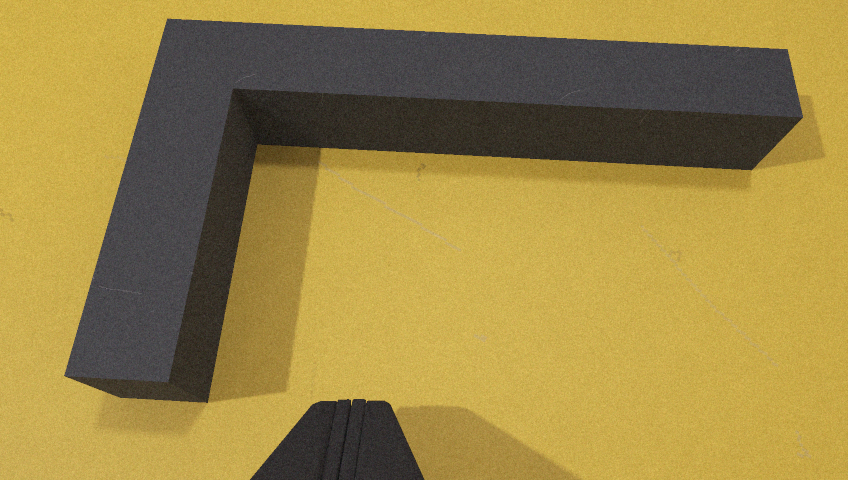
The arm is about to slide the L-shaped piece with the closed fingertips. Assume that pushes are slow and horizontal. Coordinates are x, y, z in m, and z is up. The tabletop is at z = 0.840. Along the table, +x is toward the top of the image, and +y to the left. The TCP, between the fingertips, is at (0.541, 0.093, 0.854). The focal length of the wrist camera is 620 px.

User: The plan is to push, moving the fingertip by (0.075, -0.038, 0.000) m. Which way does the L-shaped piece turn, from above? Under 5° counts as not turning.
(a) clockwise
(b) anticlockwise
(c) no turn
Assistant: b

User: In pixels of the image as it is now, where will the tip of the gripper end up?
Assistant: (554, 34)

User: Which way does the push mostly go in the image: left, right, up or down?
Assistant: up

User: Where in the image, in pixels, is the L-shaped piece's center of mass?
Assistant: (386, 138)

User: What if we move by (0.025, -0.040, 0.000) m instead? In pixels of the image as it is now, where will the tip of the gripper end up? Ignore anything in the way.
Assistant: (595, 264)
